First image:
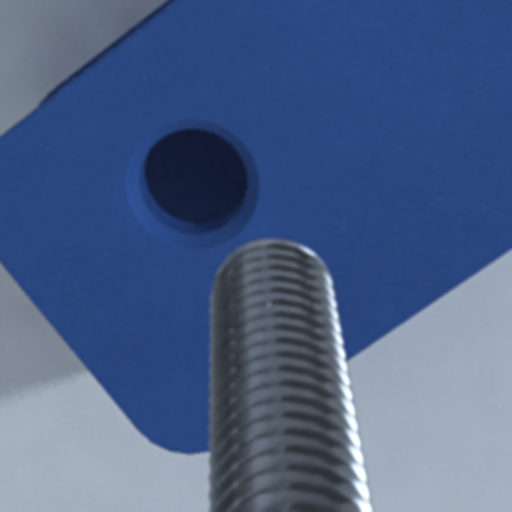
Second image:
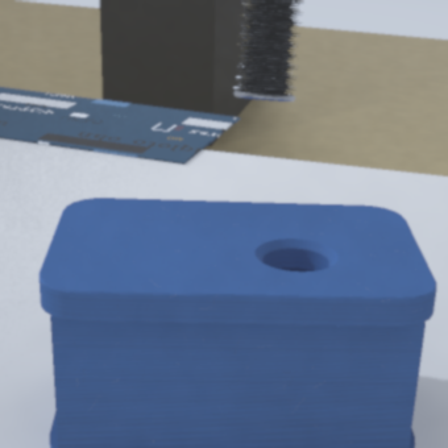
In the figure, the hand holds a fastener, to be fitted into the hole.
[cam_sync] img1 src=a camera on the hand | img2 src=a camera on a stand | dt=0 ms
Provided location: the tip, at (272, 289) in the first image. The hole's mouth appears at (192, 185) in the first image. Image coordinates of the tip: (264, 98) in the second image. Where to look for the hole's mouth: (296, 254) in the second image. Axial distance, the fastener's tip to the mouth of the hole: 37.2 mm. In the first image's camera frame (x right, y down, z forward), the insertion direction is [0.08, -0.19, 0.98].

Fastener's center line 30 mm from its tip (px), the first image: (284, 441)
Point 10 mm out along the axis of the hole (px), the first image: (185, 203)
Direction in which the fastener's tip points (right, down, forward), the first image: [0.00, -0.37, 0.93]
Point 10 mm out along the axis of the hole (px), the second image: (298, 218)
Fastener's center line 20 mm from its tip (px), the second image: (271, 15)
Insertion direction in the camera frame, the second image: [-0.06, 0.89, 0.45]
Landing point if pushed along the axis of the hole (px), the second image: (258, 237)
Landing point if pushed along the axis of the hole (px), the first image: (281, 205)
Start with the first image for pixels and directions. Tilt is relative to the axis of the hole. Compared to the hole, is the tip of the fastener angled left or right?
Left.
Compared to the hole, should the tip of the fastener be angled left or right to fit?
Right.
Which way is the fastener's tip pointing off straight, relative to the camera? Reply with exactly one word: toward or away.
toward
